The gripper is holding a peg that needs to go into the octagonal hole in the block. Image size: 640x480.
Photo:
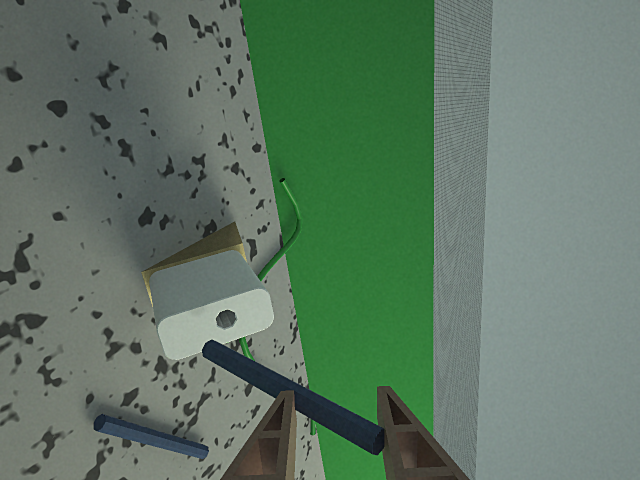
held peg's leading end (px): (209, 348)
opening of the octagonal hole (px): (226, 319)
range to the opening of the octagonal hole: 19.7 cm
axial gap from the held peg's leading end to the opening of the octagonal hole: 16.0 mm
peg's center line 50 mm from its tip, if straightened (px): (240, 436)
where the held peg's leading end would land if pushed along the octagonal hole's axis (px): (203, 329)

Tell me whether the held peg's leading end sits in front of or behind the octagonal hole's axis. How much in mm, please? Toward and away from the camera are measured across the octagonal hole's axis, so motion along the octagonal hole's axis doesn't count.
0.0 mm

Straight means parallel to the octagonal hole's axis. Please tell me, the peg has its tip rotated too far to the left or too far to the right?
Too far to the left.

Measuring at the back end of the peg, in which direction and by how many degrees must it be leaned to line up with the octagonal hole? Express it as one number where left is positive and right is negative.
+25°
